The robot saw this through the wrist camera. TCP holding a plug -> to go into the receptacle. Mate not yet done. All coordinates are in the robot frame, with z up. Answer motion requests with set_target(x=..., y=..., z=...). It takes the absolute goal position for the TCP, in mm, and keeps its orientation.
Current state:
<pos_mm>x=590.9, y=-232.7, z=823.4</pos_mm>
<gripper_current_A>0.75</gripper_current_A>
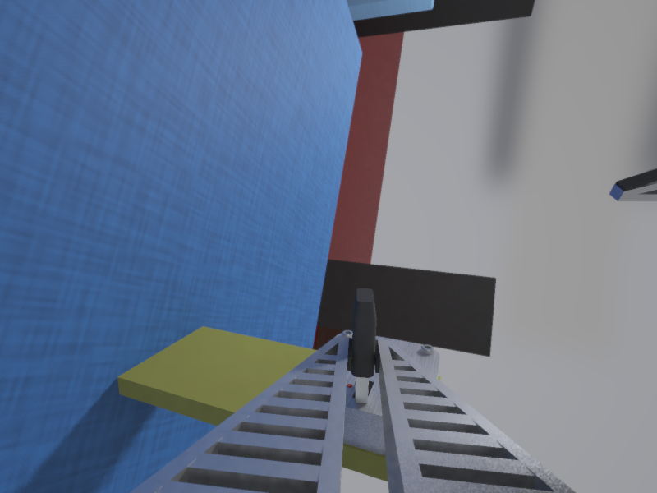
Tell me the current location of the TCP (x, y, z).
x=590.9, y=-232.7, z=823.4

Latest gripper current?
0.75 A
